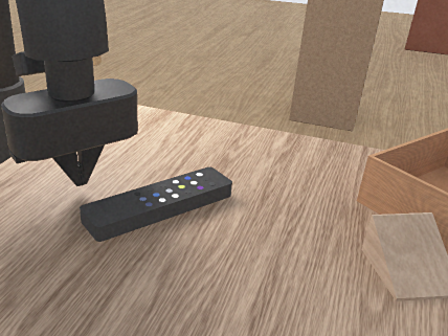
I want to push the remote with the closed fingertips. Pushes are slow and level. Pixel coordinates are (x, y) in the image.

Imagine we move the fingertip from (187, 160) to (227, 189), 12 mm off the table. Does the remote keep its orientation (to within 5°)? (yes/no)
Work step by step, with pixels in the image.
In the image, it goes mostly right.
The center of mass is at (159, 200).
The push's line passes above the center of mass.
Pushing right, above the center of mass, turns it clockwise.
Answer: no
